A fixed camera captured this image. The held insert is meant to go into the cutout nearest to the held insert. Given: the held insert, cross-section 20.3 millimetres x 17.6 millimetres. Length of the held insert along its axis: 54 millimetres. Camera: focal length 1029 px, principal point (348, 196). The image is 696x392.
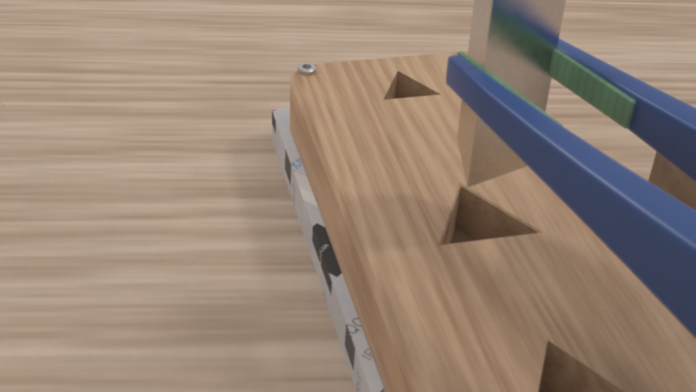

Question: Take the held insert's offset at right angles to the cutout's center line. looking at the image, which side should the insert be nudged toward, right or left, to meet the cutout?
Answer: right
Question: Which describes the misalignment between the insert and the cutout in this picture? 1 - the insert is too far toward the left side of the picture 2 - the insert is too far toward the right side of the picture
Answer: 1
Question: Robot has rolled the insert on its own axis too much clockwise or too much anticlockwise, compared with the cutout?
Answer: anticlockwise
